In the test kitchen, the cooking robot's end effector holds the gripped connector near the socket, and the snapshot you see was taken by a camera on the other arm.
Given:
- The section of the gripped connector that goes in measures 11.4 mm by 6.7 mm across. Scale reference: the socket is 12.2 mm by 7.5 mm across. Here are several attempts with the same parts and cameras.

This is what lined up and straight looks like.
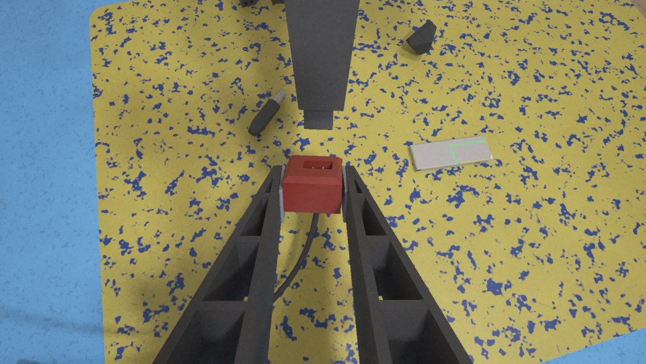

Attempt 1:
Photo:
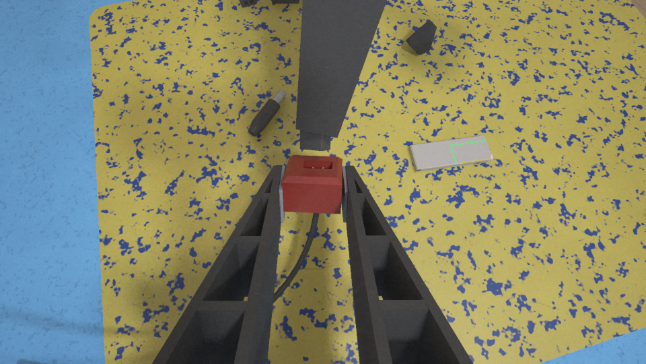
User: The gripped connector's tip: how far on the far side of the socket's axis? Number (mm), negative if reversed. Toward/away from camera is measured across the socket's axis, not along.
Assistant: -0.5
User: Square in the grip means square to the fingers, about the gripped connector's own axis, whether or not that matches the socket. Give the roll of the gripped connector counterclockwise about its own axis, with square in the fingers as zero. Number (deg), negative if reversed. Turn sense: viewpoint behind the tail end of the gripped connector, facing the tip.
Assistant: -30
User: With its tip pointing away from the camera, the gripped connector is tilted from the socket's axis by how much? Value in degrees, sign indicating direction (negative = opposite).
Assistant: -18
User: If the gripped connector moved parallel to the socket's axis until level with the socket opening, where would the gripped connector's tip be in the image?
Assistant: [314, 165]

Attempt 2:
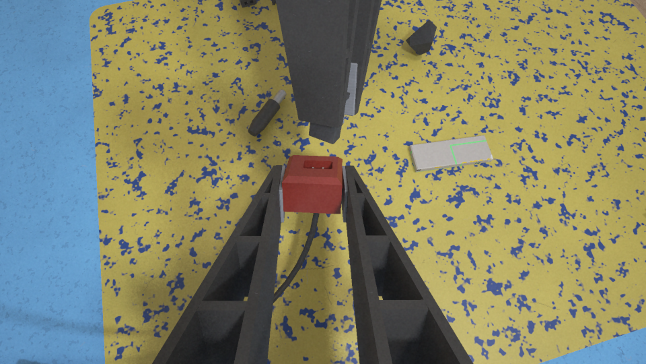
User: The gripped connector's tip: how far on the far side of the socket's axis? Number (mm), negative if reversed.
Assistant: 0.6
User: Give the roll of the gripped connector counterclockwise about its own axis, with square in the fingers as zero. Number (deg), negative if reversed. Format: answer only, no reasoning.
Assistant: 2
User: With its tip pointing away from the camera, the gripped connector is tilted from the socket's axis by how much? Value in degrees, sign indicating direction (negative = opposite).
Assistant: 9
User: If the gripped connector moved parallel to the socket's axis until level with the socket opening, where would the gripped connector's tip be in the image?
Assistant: [323, 164]

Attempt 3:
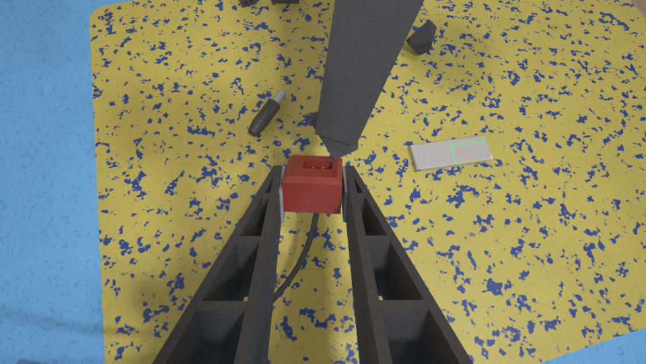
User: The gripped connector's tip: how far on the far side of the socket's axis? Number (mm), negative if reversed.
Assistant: 1.5
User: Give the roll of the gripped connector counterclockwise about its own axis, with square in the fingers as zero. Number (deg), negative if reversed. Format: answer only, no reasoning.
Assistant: -1
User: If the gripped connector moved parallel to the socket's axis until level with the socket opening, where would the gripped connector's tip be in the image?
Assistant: [345, 163]

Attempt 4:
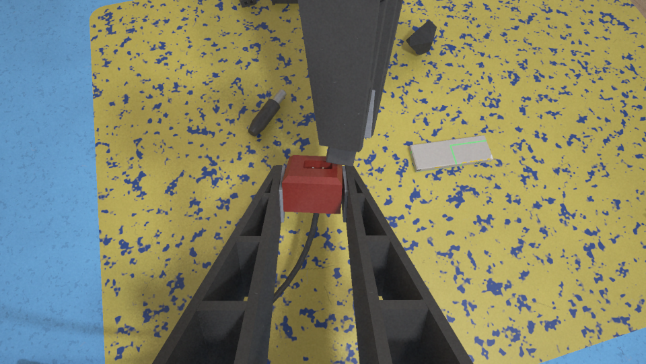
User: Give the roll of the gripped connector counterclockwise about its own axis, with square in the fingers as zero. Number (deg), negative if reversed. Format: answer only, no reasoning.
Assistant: 21
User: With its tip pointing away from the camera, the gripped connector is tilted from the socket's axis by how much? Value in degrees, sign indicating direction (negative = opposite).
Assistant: -2
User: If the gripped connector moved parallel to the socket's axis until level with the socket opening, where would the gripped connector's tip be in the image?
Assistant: [339, 165]

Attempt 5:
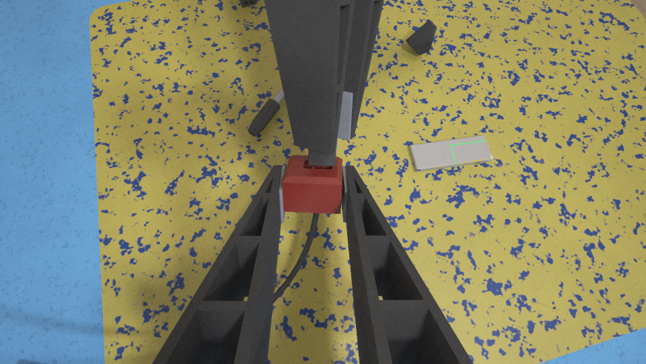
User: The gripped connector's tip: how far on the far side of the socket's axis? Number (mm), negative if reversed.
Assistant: 1.7
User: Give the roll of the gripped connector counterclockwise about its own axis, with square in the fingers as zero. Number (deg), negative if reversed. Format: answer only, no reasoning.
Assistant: 25
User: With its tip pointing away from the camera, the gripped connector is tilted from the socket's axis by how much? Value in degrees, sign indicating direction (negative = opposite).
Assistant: 0
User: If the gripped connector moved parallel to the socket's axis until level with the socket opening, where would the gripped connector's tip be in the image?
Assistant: [322, 162]

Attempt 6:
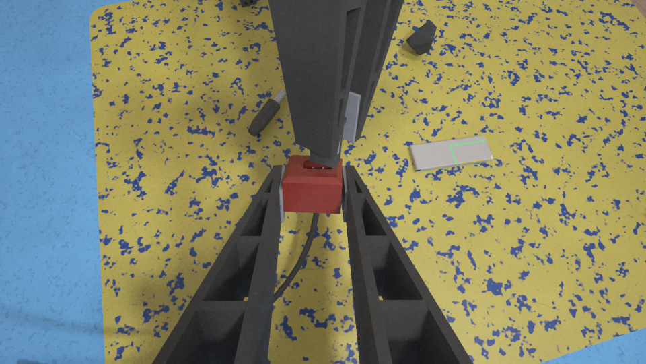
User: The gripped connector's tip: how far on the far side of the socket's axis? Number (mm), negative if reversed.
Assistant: -4.0
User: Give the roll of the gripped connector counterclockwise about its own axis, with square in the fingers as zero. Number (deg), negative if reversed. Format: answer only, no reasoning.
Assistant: 16
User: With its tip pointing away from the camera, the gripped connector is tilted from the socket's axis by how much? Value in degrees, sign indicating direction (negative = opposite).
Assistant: 8
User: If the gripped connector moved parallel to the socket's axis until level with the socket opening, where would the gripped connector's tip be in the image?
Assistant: [324, 169]

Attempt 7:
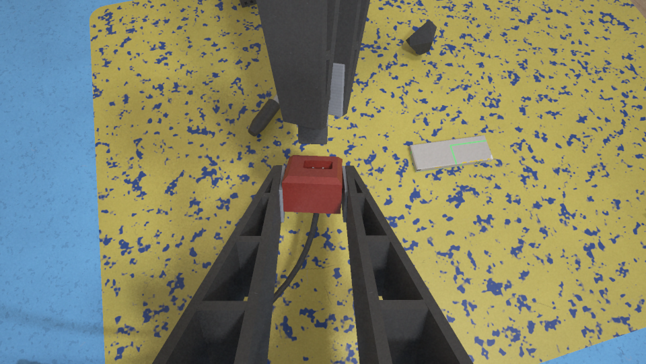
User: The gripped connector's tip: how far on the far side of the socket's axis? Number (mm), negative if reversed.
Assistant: -2.0
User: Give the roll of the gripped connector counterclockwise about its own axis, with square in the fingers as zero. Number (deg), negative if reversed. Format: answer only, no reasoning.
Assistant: 27
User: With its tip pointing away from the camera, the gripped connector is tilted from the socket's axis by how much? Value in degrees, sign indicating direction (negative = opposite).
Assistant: 0
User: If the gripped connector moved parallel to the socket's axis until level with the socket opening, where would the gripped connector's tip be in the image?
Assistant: [312, 166]
